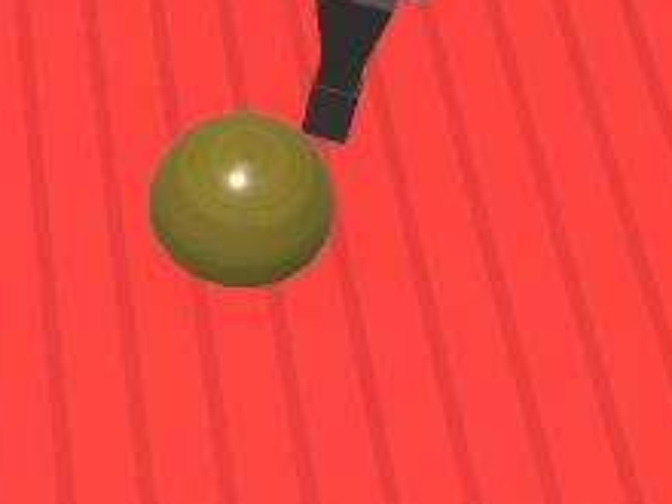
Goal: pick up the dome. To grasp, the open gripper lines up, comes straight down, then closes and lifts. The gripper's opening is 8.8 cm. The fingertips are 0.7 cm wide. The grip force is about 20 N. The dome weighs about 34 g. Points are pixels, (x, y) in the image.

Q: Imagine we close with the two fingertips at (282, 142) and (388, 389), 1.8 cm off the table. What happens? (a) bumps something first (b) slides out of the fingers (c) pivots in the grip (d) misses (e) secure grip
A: a
